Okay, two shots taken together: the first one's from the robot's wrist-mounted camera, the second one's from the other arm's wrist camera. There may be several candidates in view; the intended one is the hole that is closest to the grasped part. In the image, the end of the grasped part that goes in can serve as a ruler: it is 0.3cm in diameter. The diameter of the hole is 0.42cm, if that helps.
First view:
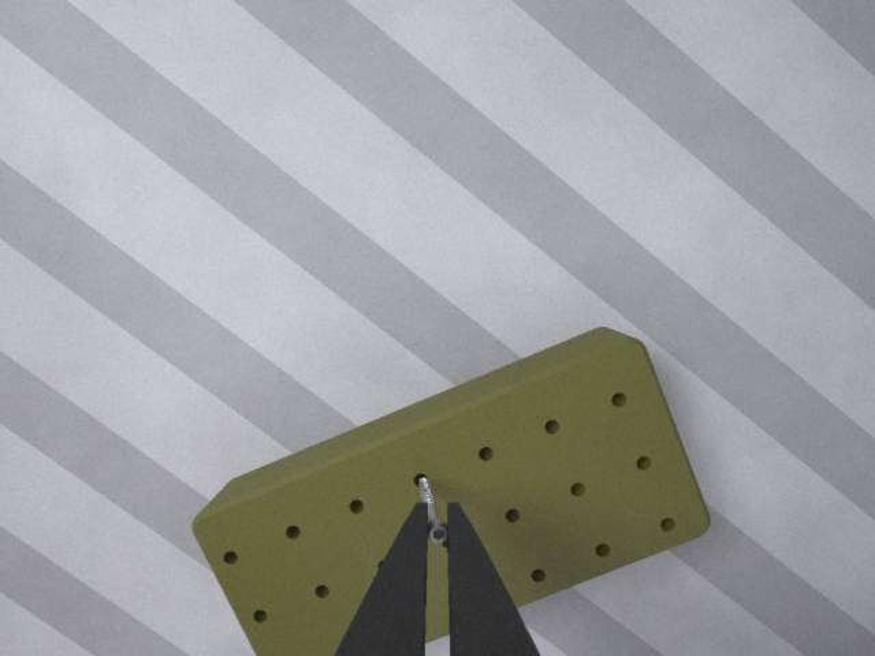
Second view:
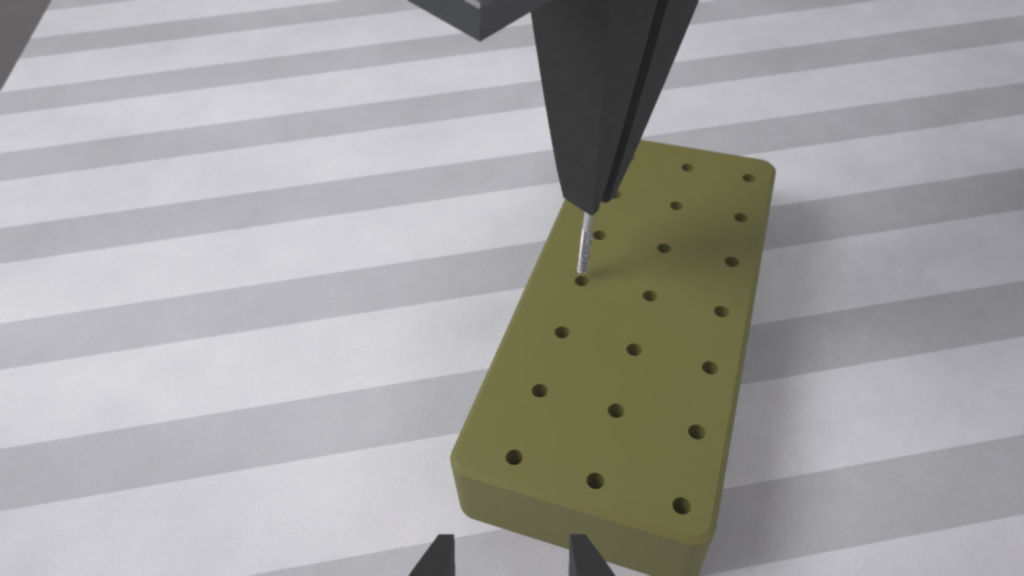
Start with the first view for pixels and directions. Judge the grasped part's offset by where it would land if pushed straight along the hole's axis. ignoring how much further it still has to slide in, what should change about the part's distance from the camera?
make it farther
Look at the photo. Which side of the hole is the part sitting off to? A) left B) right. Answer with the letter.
B
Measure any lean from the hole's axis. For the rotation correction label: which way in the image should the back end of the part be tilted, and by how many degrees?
Left, 8°
